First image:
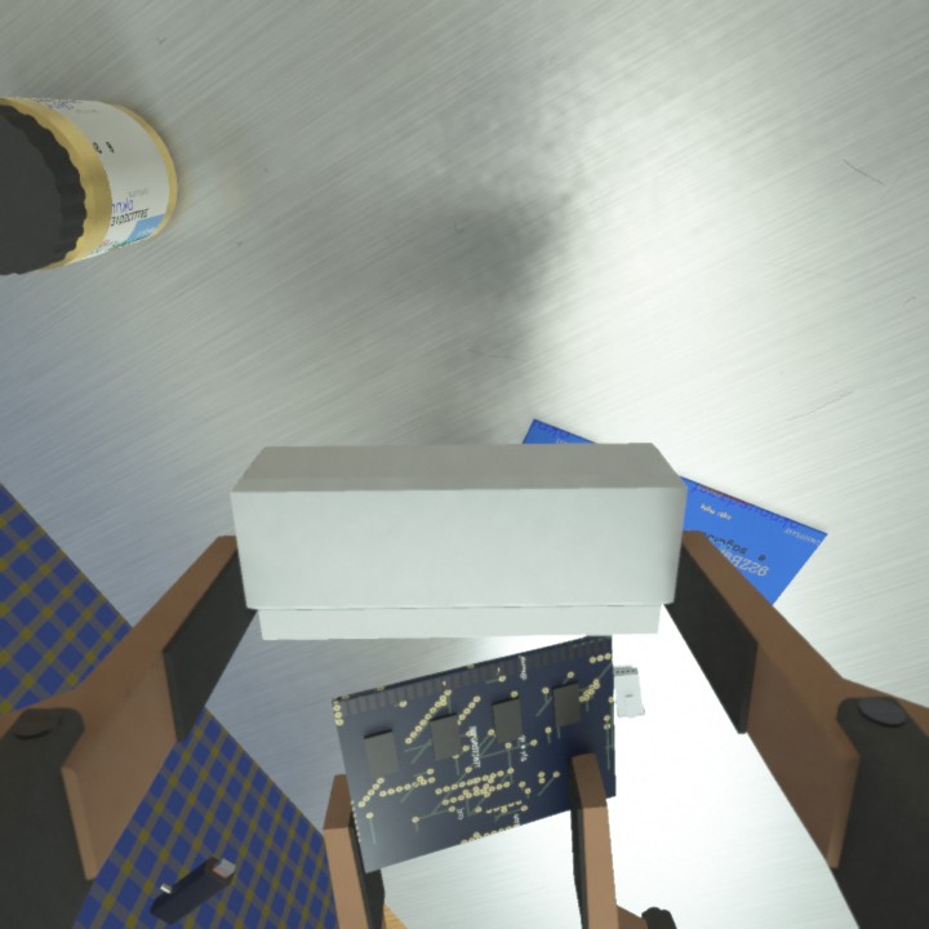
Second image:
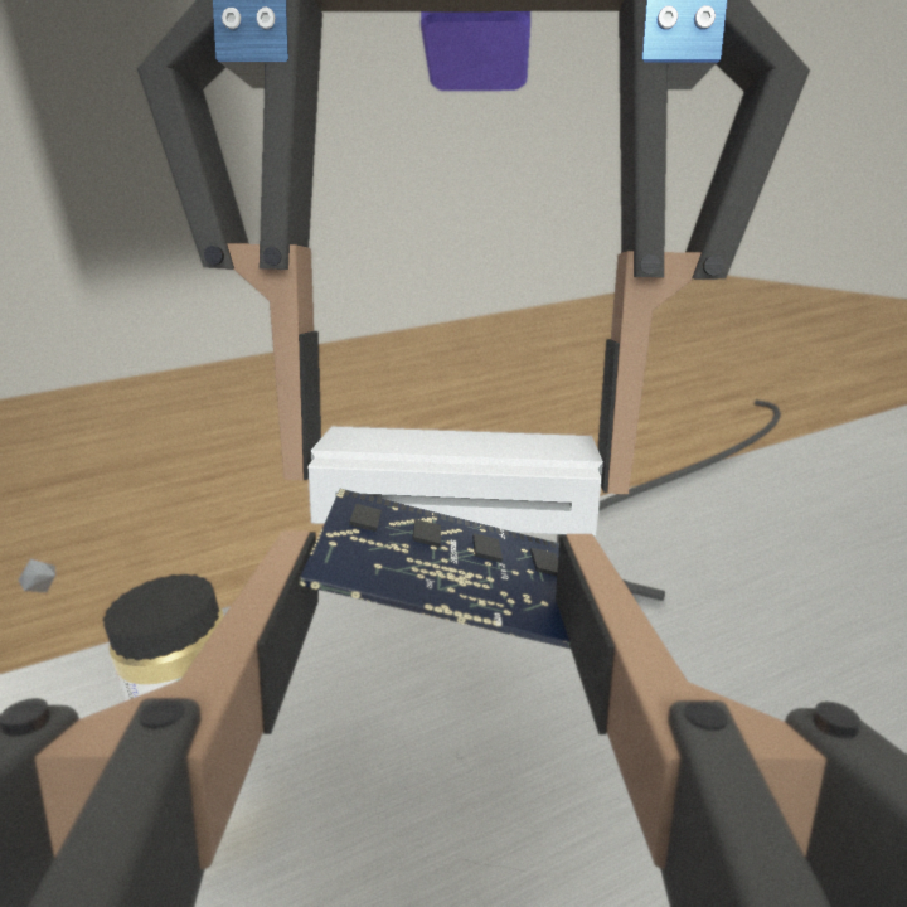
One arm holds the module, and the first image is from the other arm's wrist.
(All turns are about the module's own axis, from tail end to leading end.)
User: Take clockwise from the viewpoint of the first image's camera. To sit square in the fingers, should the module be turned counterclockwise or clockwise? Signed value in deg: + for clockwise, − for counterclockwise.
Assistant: +14

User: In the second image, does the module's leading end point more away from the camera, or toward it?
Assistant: away
